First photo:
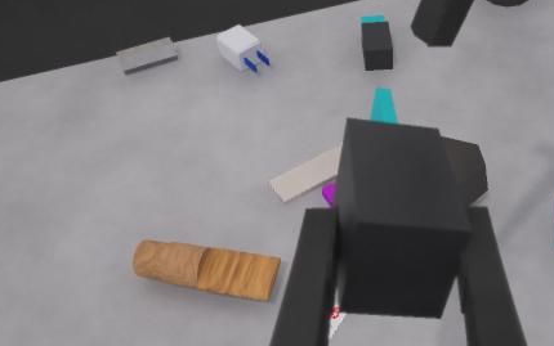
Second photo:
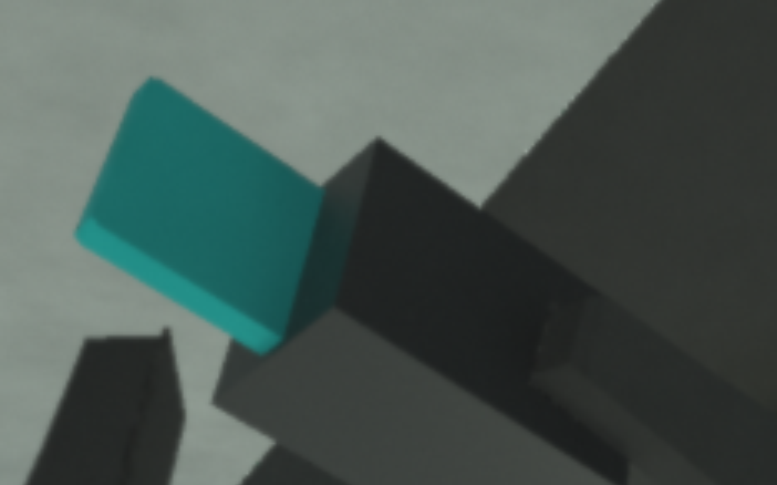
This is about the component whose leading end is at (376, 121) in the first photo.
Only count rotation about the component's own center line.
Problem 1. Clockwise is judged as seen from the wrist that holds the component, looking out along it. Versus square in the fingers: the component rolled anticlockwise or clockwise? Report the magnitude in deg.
12° clockwise
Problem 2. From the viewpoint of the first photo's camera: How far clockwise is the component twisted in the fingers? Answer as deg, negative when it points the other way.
12
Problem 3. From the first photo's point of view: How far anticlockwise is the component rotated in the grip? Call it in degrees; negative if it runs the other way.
-12
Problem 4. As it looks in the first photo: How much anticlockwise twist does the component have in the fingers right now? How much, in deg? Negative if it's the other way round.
-12
